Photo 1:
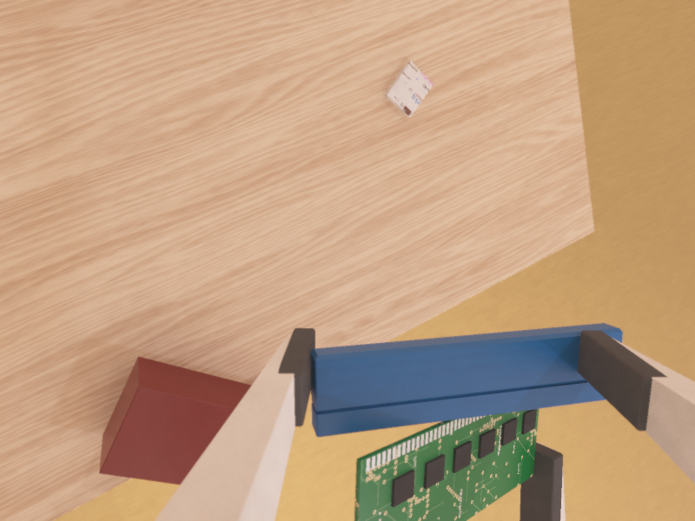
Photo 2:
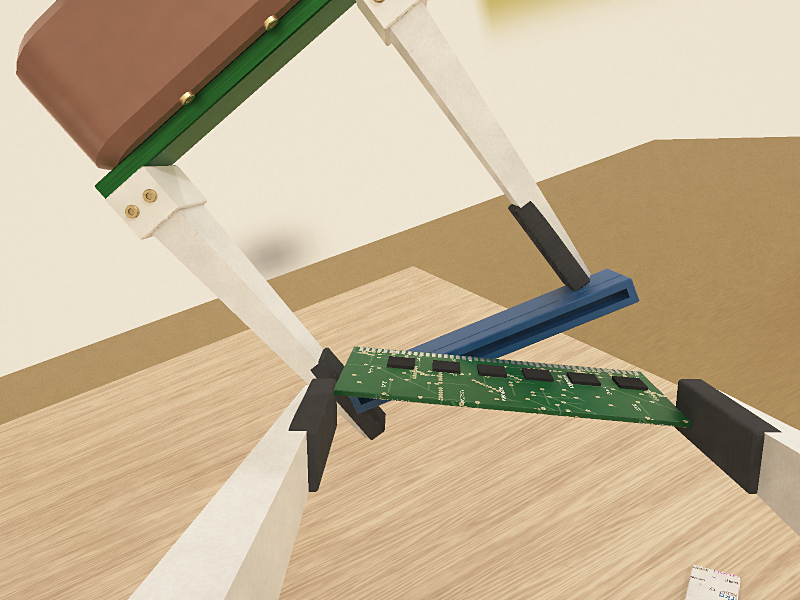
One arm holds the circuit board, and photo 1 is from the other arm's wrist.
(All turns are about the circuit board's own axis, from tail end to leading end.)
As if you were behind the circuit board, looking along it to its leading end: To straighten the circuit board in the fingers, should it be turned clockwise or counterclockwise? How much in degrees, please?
counterclockwise, 4 deg
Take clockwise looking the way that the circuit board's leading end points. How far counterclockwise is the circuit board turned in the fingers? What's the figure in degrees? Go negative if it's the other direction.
-4
